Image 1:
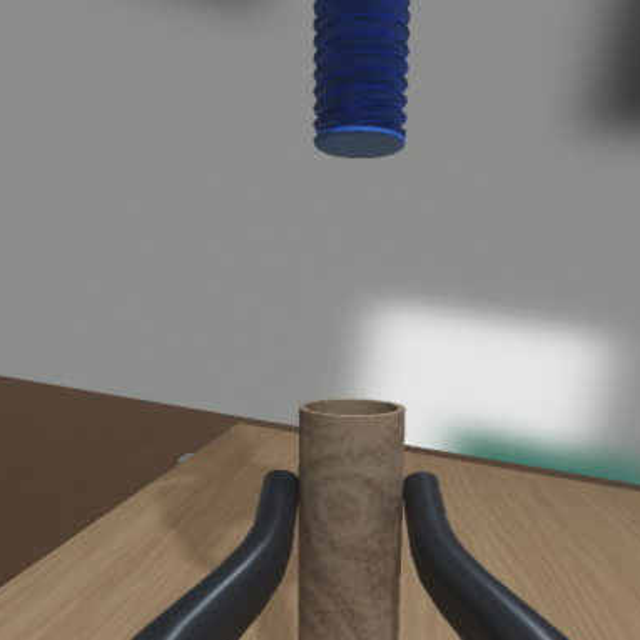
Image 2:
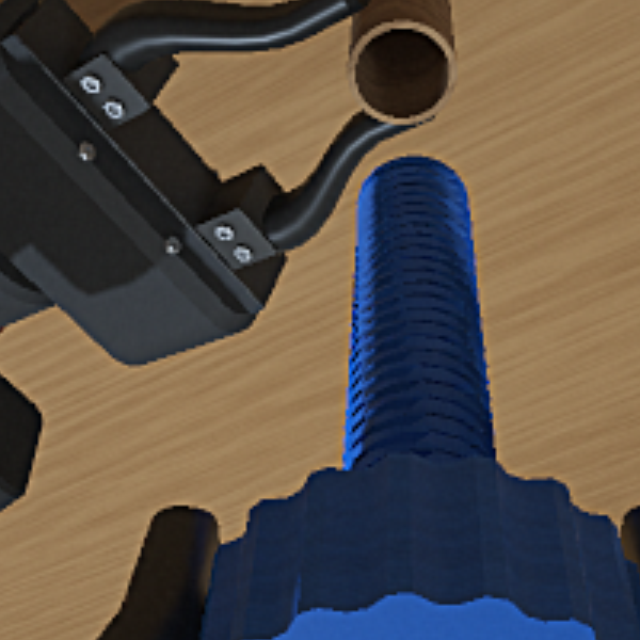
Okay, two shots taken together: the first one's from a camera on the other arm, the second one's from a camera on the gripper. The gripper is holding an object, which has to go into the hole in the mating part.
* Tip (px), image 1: x=359, y=147
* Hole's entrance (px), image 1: x=352, y=406
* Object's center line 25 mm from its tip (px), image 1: x=361, y=17
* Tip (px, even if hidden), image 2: x=413, y=202
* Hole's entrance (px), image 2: x=402, y=74
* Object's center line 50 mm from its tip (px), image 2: x=417, y=383
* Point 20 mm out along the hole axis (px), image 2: x=402, y=115
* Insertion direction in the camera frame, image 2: [0.01, -0.61, 0.79]
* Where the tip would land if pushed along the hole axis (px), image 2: x=410, y=73
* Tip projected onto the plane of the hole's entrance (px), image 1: x=355, y=405
